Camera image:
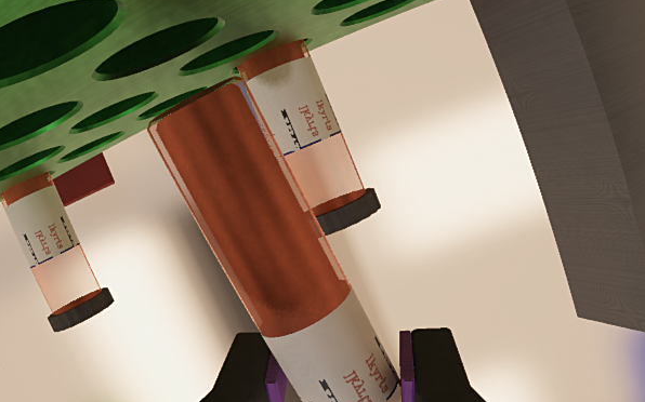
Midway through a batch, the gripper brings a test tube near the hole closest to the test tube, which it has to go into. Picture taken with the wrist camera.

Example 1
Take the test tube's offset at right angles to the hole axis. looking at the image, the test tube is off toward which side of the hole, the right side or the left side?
the right side

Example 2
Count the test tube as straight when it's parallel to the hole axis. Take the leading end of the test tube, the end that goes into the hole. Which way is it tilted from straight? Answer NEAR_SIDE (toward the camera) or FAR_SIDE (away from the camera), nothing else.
NEAR_SIDE

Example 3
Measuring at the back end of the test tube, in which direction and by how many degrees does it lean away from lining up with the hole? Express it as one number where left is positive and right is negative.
-5°

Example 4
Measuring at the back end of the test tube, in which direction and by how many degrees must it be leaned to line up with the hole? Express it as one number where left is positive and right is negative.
+5°

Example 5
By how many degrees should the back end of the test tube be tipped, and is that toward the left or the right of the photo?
5°, toward the left.

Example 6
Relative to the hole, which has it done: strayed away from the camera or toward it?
away

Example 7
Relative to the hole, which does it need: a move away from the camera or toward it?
toward

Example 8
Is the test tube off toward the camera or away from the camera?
away from the camera
